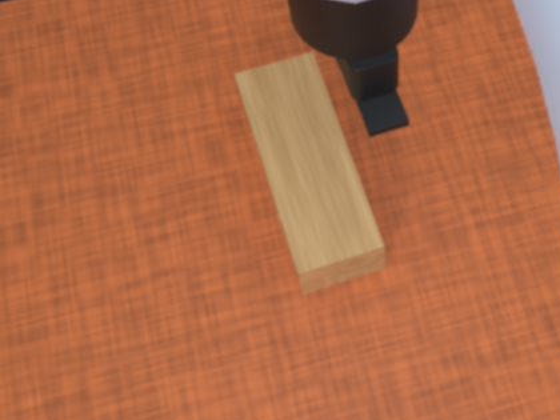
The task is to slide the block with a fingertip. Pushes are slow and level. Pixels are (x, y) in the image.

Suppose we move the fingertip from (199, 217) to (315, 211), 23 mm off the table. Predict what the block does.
It slides, and turns counterclockwise by about 20° (seen from above).
